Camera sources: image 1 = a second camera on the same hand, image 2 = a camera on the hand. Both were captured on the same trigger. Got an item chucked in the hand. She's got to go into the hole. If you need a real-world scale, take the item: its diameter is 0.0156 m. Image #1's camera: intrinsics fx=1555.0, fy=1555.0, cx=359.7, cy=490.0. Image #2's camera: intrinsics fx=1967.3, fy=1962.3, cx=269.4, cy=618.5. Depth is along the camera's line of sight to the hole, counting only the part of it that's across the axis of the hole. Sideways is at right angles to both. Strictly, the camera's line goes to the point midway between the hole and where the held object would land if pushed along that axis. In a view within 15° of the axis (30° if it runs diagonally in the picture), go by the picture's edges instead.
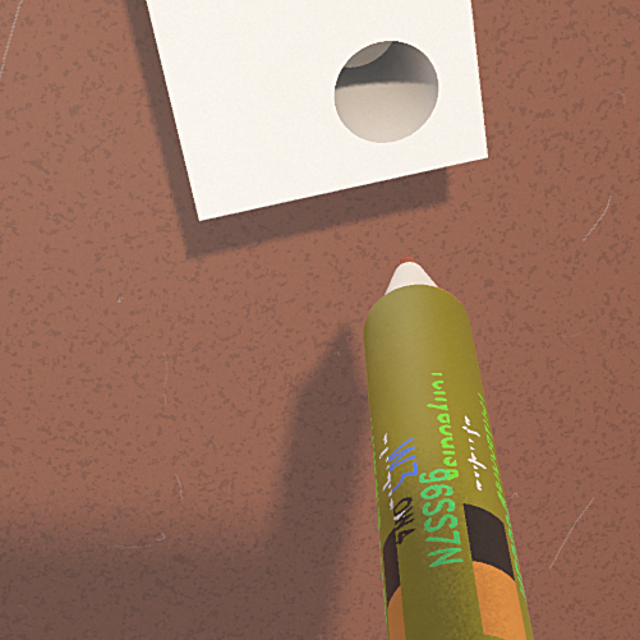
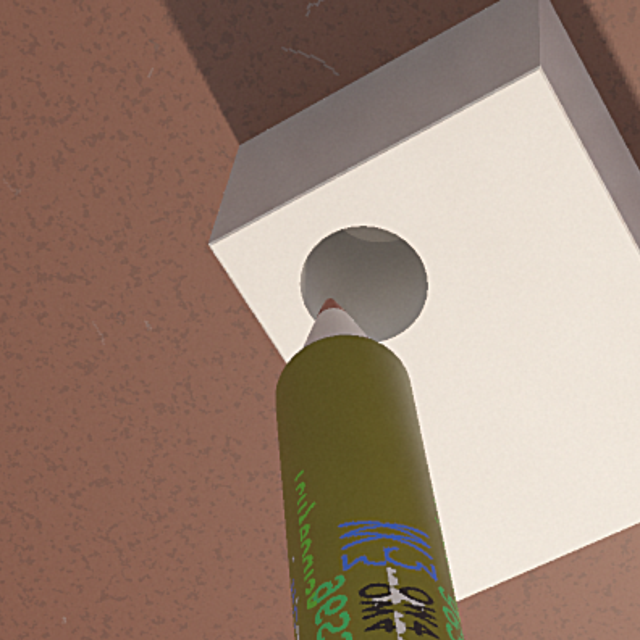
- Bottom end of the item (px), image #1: [406, 258]
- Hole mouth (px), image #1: [386, 92]
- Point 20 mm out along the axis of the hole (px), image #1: [409, 140]
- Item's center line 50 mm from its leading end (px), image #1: [429, 423]
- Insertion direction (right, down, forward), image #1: [-0.17, -0.58, 0.79]
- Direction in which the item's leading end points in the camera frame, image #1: [-0.04, -0.56, 0.83]
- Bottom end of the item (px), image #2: [330, 304]
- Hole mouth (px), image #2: [363, 285]
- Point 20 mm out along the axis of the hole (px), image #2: [354, 349]
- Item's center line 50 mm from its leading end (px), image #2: [359, 509]
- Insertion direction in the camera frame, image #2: [0.11, -0.57, 0.82]
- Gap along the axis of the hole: 34.7 mm
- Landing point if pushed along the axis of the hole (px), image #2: [350, 195]
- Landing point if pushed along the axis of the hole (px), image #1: [368, 166]
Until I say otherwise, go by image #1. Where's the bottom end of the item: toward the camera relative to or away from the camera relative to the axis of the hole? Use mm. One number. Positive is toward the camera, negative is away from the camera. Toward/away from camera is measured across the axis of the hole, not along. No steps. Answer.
-11.1
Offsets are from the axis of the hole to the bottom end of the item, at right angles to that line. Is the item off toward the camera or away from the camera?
away from the camera
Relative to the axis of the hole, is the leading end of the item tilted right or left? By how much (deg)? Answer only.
Right, 6 deg
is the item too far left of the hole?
yes
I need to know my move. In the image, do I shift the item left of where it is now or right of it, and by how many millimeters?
Right of it, 8.2 mm
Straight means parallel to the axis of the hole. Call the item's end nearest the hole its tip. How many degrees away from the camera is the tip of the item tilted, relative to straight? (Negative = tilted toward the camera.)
5°
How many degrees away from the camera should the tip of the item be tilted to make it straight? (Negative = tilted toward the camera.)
-5°
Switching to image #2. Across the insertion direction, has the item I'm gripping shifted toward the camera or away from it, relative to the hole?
It has shifted toward the camera.
